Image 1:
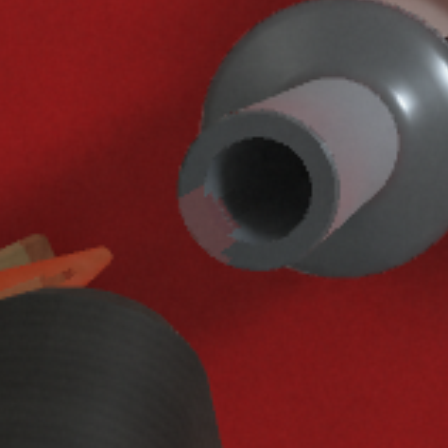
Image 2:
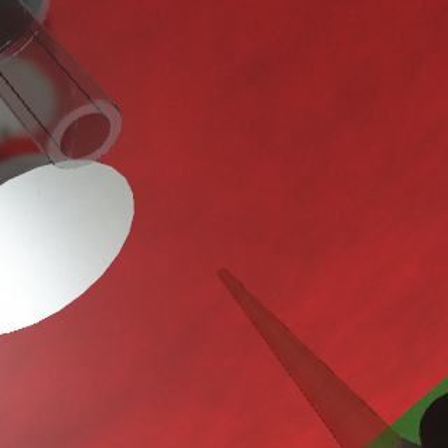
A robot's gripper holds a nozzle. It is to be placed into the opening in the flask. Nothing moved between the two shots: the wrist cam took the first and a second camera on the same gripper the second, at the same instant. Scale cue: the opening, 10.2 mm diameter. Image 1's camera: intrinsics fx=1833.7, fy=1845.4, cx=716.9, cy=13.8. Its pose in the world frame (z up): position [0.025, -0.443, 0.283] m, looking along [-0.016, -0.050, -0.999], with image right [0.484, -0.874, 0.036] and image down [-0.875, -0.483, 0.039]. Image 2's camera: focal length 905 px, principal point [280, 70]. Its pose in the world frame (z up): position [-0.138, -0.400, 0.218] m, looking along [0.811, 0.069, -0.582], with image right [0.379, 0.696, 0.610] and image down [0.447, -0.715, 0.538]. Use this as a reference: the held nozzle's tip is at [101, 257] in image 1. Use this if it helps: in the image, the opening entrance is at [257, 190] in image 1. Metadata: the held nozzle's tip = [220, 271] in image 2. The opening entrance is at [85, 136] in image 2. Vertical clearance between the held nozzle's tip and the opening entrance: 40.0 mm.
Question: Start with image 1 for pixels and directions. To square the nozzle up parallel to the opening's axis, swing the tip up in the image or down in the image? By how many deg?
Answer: 1 degree up
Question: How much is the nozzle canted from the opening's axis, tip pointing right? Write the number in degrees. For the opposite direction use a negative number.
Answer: 0
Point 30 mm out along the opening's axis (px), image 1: [176, 242]
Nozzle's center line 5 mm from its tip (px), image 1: [80, 268]
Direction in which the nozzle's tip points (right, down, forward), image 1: [-0.04, -0.02, 1.00]
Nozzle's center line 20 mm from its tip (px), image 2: [302, 365]
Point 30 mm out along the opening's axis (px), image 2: [175, 243]
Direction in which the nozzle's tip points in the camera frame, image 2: [-0.62, -0.55, 0.57]
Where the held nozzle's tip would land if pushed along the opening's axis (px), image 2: [93, 122]
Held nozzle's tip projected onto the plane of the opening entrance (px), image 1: [227, 185]
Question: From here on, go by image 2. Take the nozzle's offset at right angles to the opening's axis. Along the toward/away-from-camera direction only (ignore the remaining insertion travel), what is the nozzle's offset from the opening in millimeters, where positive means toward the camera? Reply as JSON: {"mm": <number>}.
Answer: {"mm": 1.4}
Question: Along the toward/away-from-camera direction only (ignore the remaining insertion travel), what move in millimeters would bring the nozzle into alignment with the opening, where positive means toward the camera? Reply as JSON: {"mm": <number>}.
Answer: {"mm": -1.4}
